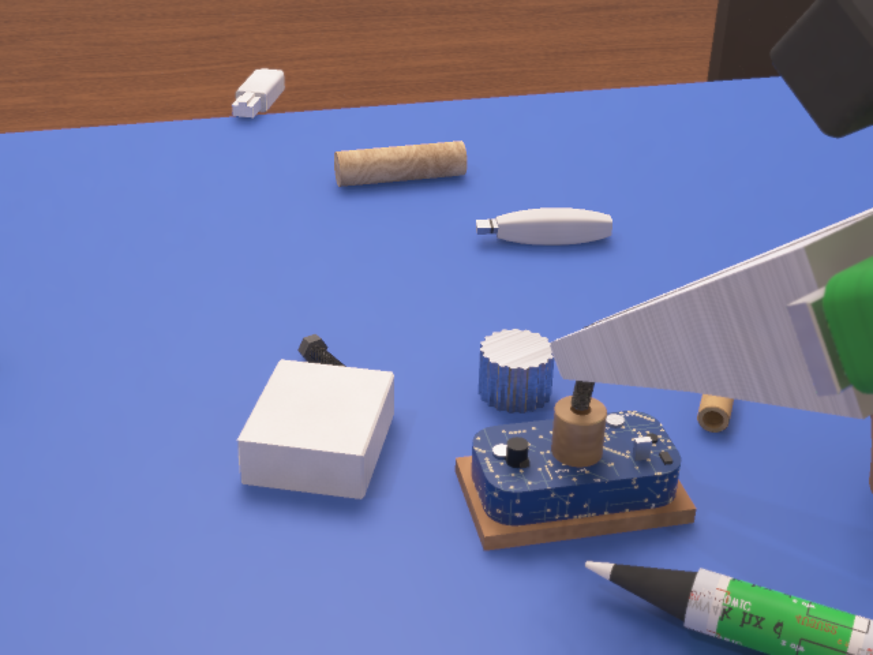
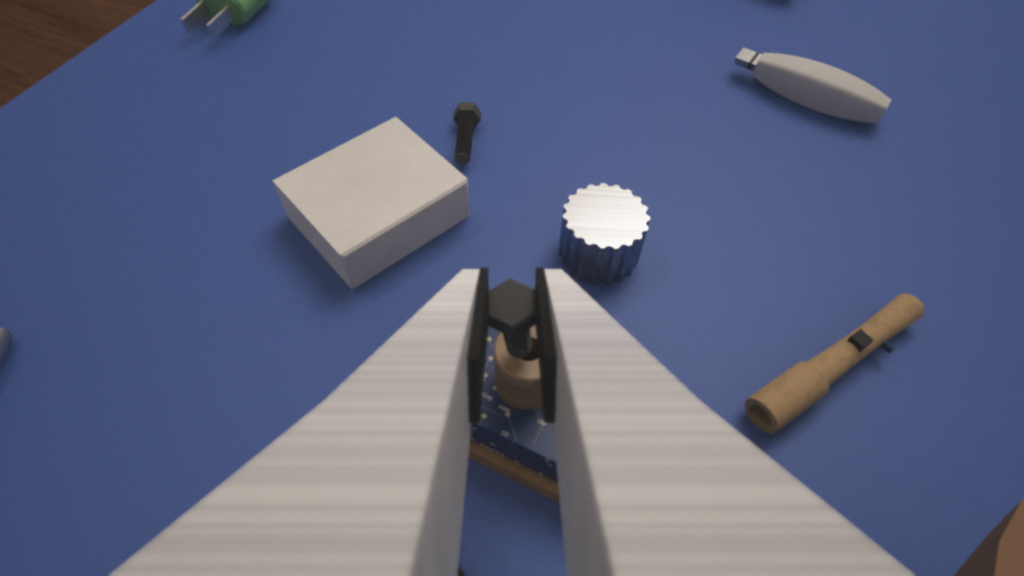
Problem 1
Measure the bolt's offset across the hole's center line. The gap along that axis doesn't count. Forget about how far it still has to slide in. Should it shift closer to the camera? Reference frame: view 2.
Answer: No
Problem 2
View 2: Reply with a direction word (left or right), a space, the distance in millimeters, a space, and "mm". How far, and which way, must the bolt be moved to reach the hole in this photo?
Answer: right 2.2 mm
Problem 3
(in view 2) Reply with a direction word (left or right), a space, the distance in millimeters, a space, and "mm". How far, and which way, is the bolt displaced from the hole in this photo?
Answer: left 2.2 mm
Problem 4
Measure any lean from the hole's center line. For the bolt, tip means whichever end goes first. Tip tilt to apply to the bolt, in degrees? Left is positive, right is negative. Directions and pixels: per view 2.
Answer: +4°
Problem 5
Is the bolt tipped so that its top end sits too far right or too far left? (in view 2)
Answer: left
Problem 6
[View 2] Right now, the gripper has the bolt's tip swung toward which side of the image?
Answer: Right
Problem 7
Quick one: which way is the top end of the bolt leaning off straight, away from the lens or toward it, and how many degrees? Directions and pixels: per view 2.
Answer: Toward the lens, 12°
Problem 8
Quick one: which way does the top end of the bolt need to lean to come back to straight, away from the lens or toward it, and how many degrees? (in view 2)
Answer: Away from the lens, 12°
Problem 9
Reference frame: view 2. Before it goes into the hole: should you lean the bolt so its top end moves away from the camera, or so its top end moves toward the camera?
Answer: away
